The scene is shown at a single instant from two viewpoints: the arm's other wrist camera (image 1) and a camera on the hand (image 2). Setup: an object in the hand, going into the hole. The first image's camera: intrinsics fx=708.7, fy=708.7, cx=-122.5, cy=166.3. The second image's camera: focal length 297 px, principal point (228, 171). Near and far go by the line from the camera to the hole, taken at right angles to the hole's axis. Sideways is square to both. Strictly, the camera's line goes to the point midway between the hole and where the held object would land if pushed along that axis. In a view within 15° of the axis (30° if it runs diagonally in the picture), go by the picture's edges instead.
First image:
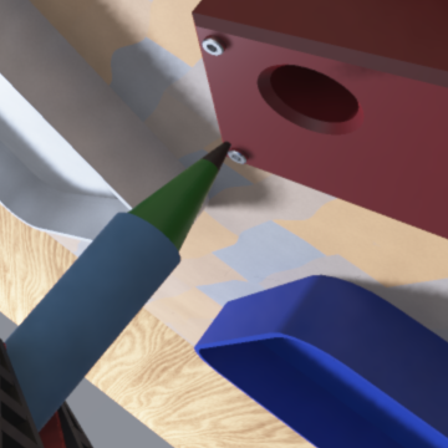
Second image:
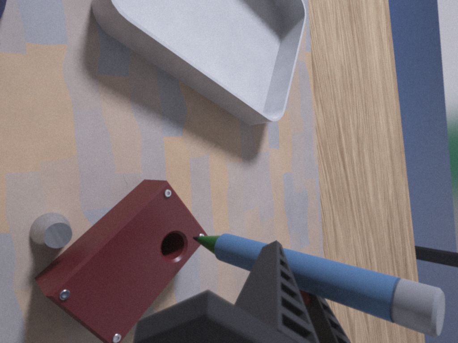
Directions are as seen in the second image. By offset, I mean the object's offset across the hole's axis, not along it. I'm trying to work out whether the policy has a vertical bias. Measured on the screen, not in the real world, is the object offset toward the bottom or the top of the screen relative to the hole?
Top
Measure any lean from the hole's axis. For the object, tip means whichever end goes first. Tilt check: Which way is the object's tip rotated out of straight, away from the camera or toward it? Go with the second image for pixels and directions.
The tip is rotated 4° toward the camera.
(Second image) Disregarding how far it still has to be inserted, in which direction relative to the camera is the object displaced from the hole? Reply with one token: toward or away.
away
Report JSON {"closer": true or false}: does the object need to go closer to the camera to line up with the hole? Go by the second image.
{"closer": true}
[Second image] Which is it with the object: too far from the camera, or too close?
Too far from the camera, 2 mm.
